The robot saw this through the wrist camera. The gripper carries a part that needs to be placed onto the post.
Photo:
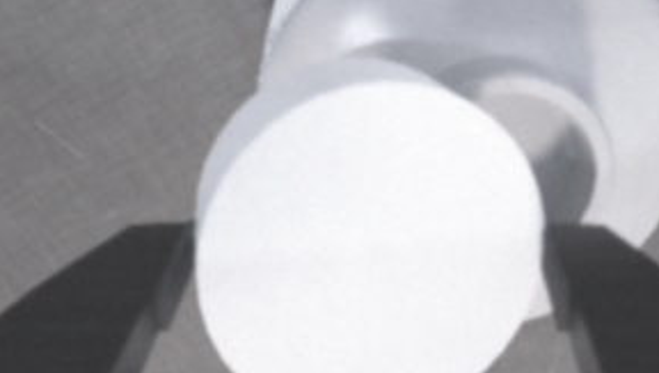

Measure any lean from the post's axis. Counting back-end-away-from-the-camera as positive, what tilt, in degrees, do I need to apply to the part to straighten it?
3 degrees
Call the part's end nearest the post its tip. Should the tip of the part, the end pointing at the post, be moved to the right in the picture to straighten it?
Yes
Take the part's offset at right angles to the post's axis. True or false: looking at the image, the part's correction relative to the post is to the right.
True
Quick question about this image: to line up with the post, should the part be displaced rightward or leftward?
It should be displaced rightward.
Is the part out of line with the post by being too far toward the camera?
Yes
